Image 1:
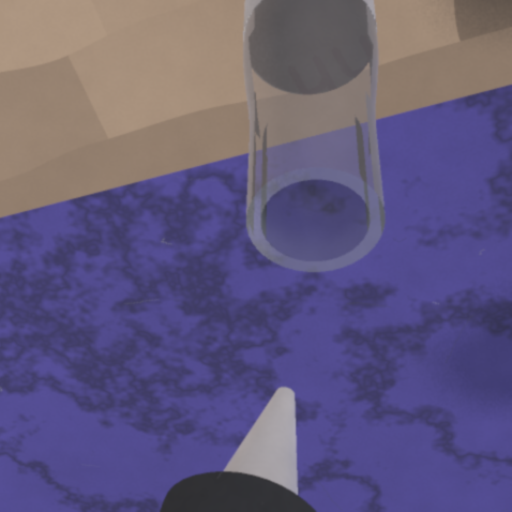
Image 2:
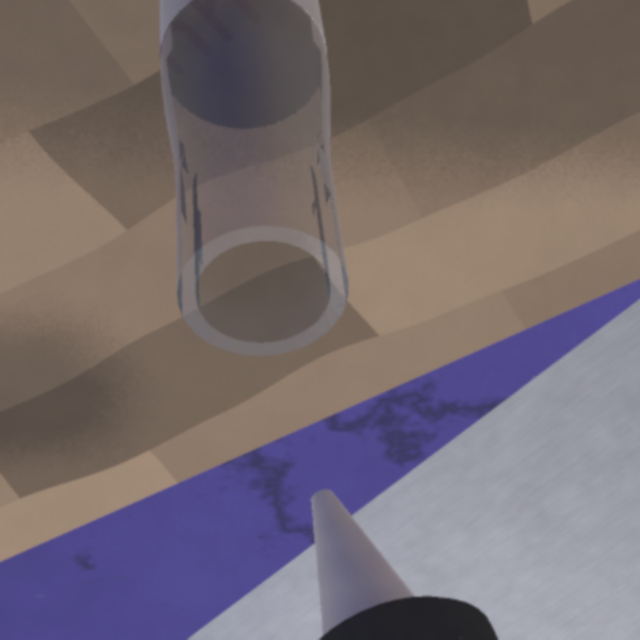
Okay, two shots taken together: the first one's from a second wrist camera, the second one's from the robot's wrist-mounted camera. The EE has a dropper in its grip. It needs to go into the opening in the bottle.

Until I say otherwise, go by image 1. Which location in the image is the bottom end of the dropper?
(285, 393)
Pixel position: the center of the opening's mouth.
(314, 221)
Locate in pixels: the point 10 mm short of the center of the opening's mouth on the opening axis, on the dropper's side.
(316, 266)
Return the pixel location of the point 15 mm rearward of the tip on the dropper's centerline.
(259, 483)
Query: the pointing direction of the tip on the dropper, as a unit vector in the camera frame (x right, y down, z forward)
[0.34, -0.63, 0.70]
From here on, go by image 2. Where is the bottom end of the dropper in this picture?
(322, 497)
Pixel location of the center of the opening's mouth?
(263, 293)
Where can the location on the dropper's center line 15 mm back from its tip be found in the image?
(367, 612)
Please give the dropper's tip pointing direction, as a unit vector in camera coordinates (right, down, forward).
[-0.35, -0.63, 0.70]
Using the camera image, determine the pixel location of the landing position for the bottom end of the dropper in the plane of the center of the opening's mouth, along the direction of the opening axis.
(298, 282)
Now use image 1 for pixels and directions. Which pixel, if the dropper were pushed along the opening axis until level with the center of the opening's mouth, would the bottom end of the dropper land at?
(285, 224)
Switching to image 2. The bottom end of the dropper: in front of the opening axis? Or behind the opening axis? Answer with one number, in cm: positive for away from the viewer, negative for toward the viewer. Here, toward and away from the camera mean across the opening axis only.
-0.11
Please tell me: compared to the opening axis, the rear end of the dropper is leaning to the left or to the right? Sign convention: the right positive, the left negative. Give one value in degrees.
+12
